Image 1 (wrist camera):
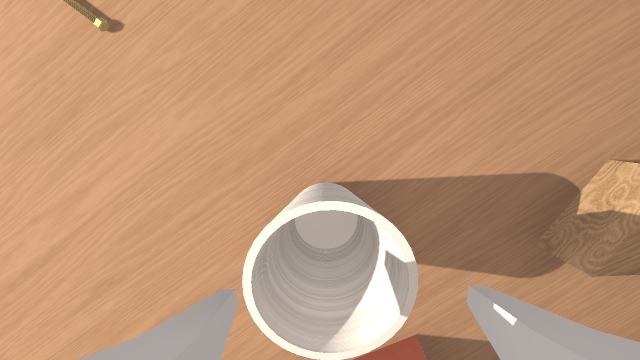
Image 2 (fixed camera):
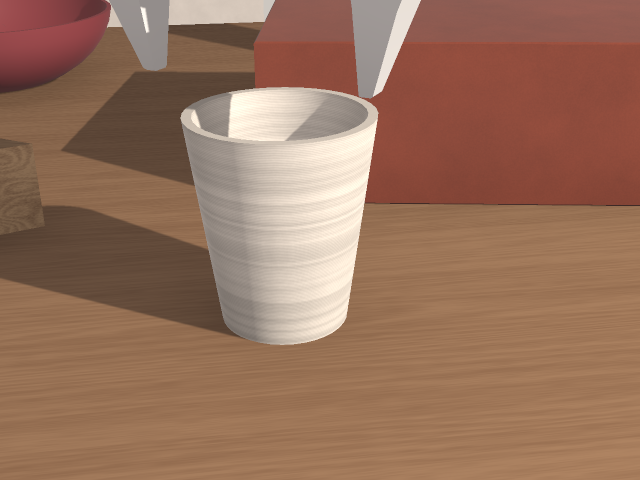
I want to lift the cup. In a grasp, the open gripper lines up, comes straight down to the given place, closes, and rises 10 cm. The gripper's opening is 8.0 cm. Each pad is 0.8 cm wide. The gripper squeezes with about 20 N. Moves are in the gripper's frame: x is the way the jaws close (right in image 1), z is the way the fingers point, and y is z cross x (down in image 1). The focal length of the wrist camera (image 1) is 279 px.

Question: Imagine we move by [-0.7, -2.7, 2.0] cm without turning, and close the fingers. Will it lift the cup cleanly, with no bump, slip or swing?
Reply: No
